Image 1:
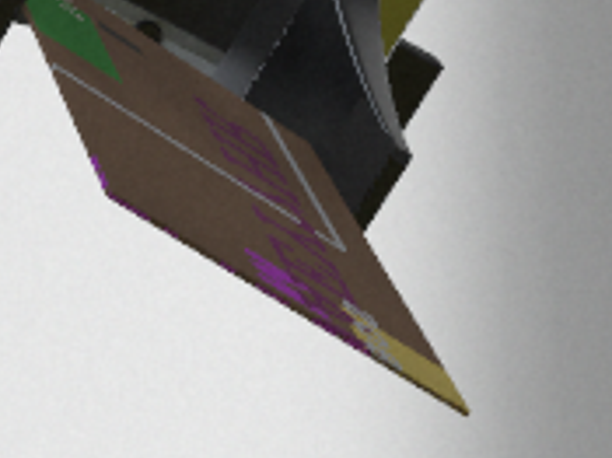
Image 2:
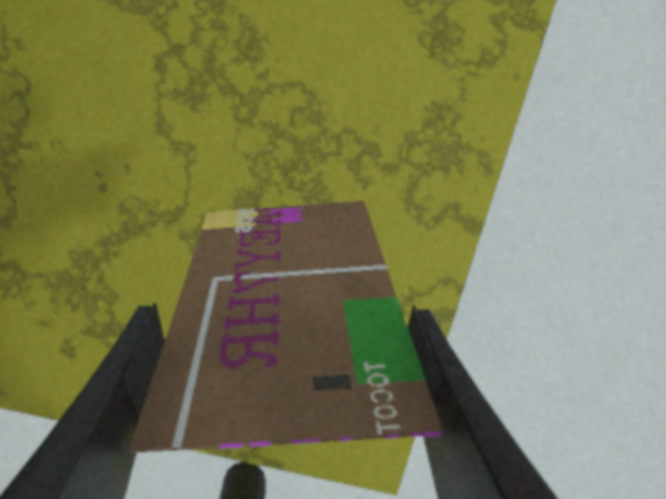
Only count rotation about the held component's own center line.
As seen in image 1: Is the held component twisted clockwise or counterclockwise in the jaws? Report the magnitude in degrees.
clockwise, 6°

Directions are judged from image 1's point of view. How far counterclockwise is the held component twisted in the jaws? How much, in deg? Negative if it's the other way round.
-6

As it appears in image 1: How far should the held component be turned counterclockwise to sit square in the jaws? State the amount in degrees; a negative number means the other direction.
6
